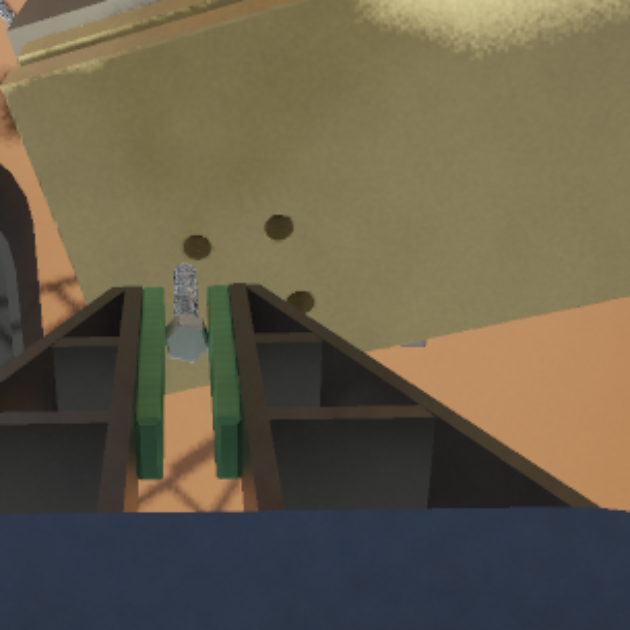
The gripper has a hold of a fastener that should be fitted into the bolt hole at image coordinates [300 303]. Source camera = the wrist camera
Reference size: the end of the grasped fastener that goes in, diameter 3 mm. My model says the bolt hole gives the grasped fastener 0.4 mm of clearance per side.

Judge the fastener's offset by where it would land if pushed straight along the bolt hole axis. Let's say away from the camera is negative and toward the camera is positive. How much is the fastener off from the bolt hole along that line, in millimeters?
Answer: +6.9 mm
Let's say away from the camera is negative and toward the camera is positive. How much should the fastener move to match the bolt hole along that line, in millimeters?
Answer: -6.9 mm
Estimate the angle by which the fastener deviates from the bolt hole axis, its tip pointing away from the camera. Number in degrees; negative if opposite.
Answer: 5
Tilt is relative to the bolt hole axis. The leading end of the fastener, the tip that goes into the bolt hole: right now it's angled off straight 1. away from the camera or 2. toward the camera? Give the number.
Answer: 1
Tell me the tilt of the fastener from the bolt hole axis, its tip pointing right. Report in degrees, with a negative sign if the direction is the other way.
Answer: -3
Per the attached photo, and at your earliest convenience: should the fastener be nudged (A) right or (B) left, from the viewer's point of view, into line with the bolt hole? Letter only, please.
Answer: A
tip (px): [185, 273]
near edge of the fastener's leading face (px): [184, 262]
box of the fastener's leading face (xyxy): [173, 262, 196, 283]
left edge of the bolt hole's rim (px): [286, 303]
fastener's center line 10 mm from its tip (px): [185, 306]
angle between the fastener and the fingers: 0°
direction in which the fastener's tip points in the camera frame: [0.03, -0.43, 0.90]
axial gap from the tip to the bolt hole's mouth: 3.8 mm
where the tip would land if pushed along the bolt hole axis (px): [186, 259]
